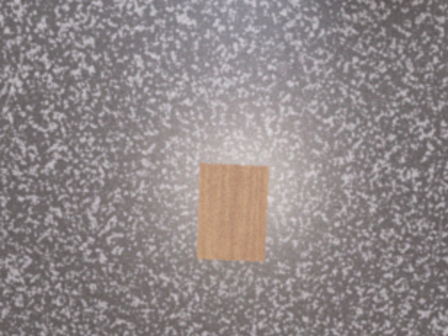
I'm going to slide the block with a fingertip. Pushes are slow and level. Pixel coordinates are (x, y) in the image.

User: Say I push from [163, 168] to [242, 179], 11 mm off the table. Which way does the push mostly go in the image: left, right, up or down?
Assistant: right

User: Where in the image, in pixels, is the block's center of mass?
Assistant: [233, 211]

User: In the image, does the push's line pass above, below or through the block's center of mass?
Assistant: Above it

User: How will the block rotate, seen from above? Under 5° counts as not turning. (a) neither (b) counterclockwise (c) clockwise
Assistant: c
